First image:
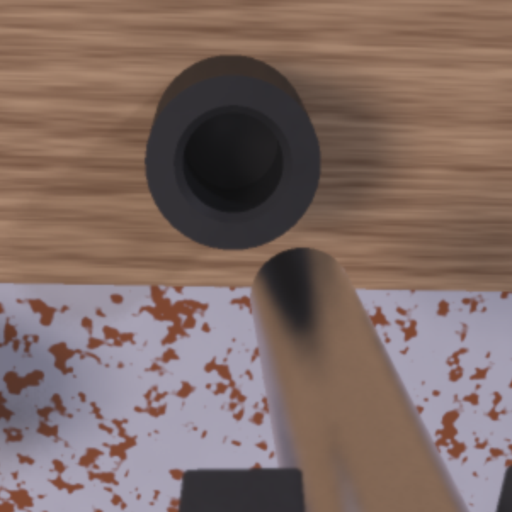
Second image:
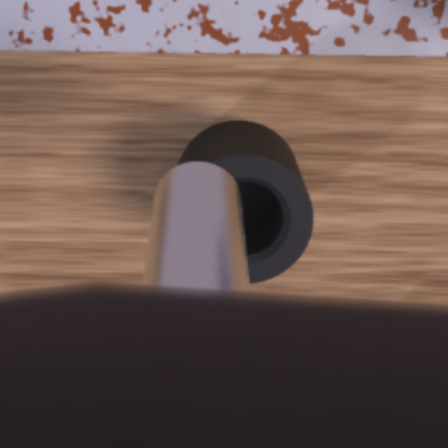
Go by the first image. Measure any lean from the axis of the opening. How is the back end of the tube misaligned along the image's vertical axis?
Tilted up
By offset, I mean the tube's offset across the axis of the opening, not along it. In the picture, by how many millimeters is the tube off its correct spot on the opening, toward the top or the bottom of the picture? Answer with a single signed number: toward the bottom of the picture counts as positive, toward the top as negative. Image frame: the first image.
+15.8 mm
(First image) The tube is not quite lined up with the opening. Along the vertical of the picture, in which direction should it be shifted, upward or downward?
Upward
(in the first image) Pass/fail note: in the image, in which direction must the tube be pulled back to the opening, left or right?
Left
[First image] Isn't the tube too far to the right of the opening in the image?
Yes
